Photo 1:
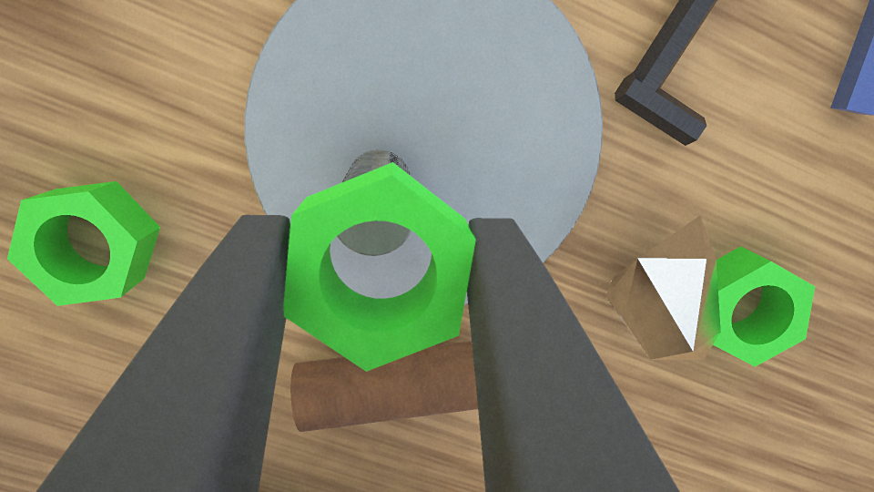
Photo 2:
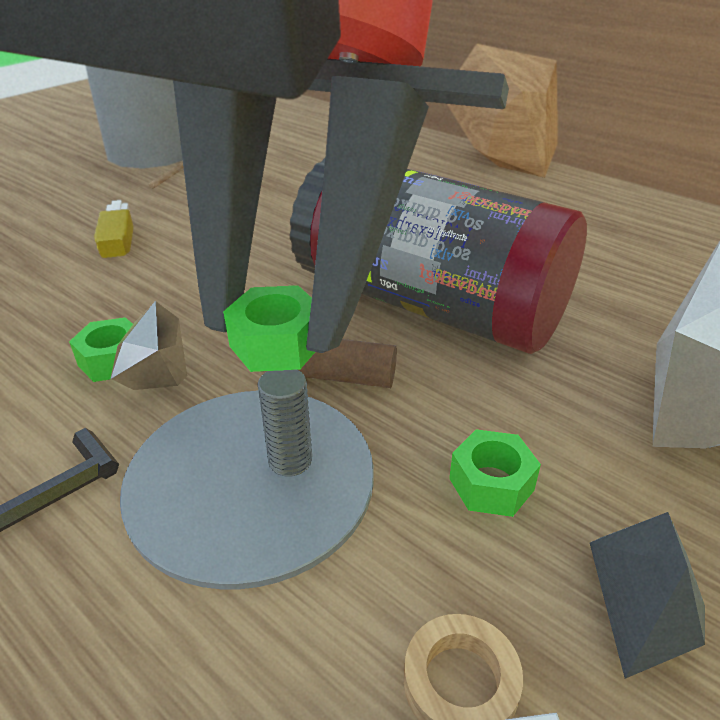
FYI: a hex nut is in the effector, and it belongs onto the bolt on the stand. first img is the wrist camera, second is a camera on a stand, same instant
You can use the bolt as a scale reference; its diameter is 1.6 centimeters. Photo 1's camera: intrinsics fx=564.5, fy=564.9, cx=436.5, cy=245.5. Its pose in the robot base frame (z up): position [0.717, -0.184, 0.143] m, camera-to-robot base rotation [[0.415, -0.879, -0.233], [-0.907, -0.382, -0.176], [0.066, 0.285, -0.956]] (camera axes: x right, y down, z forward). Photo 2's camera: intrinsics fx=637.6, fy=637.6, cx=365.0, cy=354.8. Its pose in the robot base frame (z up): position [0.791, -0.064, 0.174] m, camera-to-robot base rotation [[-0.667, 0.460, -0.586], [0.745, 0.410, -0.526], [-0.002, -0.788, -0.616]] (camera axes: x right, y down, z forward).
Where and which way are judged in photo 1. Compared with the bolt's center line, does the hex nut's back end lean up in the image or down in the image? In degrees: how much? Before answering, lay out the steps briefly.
Leading end at (381, 251)
10 mm back along its center line: (379, 270)
If it were straight, that would be at (379, 270)
The difference has a component of 0.9 px up in the image
At about 6.4 px/mm, that's 0.9 / 6.4 = 0.1 mm
Its back end leans asin(0.1 / 10) = 1° that way, so its leading end points down in the image
Answer: Up, 1°
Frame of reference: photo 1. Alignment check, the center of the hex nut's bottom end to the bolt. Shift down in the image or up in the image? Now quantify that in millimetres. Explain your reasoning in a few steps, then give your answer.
Leading end at (381, 251), bolt at (372, 216)
Gap along the axis ≈ 11.9 mm
Pushed straight on, it lands at (383, 232)
Its miss has a component of 15.6 px down in the image
Scale that way ≈ 5.26 px/mm
Offset = 15.6 / 5.26 = 3.0 mm
Answer: Up, 3.0 mm
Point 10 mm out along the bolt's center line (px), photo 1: (370, 230)
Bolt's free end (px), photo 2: (281, 380)
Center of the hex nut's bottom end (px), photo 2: (277, 345)
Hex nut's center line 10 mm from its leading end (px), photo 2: (274, 319)
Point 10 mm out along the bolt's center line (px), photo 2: (279, 356)
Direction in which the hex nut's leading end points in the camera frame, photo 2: [0.01, 0.78, 0.63]
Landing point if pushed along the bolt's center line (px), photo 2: (280, 374)
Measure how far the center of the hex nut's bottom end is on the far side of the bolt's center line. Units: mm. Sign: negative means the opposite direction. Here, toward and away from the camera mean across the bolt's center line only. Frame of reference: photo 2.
3.5
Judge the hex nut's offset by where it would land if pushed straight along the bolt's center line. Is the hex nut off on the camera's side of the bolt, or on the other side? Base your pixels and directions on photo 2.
the other side
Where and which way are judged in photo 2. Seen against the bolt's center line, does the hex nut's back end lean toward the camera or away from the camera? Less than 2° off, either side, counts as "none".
none
